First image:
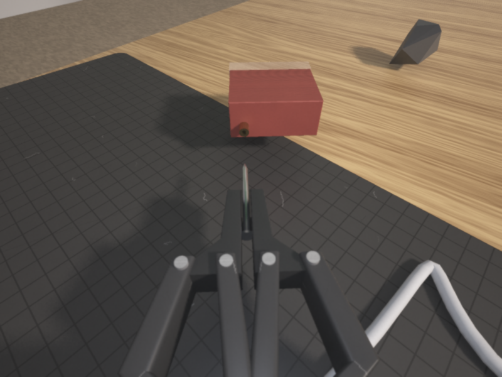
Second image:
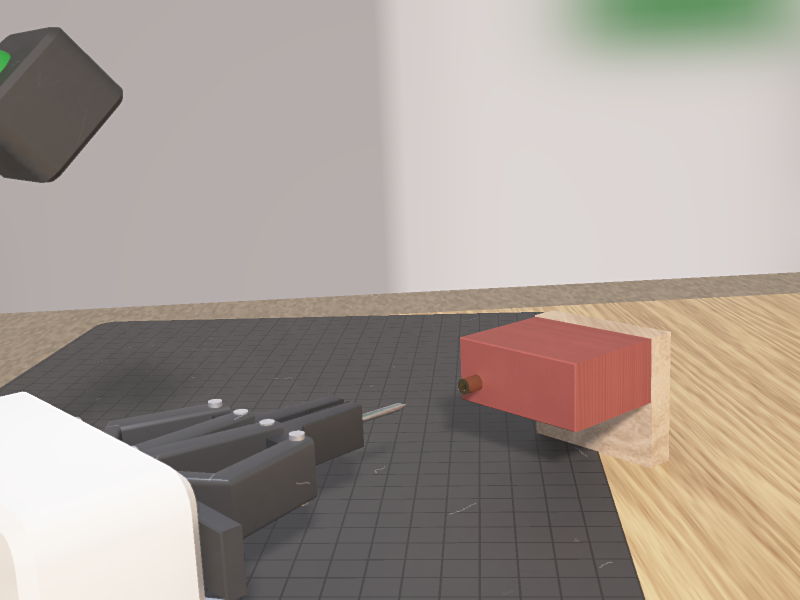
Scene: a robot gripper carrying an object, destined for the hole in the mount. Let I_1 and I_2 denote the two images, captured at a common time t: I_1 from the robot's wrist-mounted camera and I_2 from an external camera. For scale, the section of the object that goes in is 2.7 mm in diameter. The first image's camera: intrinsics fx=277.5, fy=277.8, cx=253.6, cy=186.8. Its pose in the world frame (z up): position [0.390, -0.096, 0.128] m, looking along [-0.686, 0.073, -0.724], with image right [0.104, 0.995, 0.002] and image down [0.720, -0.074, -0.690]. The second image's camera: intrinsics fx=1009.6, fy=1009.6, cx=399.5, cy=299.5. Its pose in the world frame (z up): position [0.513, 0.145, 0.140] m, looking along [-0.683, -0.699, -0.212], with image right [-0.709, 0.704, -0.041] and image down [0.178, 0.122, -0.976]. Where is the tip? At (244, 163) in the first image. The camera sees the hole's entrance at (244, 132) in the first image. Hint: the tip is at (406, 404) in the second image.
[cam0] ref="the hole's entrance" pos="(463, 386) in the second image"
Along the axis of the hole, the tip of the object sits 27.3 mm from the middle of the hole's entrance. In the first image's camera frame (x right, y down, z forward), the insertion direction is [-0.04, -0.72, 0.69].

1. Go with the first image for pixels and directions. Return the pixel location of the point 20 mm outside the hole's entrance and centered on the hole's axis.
(244, 154)
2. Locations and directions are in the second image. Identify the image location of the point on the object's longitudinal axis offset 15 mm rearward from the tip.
(372, 415)
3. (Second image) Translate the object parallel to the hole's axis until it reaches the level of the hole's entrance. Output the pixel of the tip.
(463, 386)
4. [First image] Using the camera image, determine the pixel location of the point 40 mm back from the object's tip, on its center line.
(246, 228)
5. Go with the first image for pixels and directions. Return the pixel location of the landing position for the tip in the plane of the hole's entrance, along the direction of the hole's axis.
(243, 132)
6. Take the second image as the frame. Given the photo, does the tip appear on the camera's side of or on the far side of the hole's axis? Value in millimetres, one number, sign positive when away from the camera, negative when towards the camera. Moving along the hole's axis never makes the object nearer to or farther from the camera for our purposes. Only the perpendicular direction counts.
0.1
